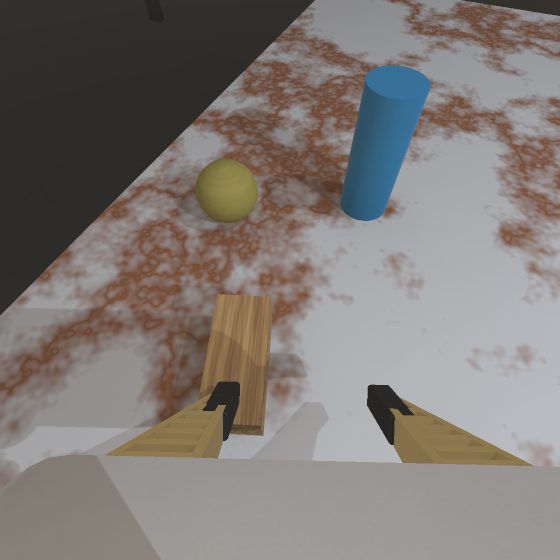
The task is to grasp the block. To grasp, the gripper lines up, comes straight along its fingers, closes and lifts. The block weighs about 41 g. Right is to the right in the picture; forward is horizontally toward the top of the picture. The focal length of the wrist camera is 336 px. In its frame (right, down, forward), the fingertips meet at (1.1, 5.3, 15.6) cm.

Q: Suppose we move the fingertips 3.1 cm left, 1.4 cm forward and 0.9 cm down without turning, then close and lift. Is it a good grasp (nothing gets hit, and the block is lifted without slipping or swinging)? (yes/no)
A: yes

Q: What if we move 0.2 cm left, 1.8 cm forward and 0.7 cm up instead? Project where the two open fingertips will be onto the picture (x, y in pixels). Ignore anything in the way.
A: (237, 350) and (361, 352)

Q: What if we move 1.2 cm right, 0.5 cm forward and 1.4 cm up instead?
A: (264, 373) and (399, 376)
